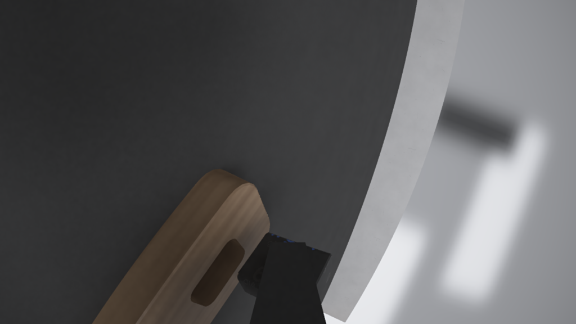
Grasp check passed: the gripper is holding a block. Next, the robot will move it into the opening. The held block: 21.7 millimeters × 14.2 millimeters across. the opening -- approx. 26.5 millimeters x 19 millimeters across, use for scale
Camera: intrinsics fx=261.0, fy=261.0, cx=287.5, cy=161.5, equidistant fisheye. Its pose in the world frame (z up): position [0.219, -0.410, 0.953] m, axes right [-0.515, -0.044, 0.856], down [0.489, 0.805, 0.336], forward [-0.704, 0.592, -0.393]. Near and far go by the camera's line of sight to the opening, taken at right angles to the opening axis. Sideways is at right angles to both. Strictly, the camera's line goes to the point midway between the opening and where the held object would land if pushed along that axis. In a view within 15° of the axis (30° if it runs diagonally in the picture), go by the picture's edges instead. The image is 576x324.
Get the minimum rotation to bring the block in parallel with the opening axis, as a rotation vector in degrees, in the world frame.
[-8, 3, 0]
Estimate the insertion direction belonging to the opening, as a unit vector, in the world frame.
[0.00, 0.00, -1.00]
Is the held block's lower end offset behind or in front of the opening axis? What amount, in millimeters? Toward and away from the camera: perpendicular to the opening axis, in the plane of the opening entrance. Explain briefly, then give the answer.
Leading end at (256, 262), opening at (219, 274)
Gap along the axis ≈ 6.6 mm
Pushed straight in, it lands at (242, 253)
Its miss has a component of 7.3 px away from the viewer
Scale that way ≈ 1.13 px/mm
Offset = 7.3 / 1.13 = 6.5 mm
Final answer: 6.5 mm behind
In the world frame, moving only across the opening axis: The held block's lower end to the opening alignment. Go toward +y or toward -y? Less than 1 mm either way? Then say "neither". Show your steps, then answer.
Move toward the bottom of the picture ≈ 11.0 mm, along [0.93, 0.37, 0.00]
Move away from the viewer ≈ -6.4 mm, along [-0.37, 0.93, 0.00]
y: 11.0 × 0.37 + -6.4 × 0.93 = -1.9 mm
Final answer: -y
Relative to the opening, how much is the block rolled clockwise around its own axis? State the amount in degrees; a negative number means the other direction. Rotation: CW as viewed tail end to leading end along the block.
+13
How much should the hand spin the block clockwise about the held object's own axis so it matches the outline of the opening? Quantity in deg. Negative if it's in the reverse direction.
-13
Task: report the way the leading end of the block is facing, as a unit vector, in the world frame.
[0.05, 0.14, -0.99]
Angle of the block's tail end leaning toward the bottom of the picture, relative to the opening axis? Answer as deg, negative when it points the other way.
-6
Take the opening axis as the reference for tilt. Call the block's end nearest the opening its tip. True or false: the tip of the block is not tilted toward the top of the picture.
True
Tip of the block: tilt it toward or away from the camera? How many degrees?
Toward, 6°
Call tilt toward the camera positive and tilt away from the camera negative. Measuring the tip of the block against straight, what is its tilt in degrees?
-6°
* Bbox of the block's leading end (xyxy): [235, 231, 273, 291]
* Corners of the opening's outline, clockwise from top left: (232, 234), (247, 252), (209, 308), (186, 299)
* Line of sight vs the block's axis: 65°
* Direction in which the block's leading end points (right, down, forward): [-0.88, -0.20, 0.43]
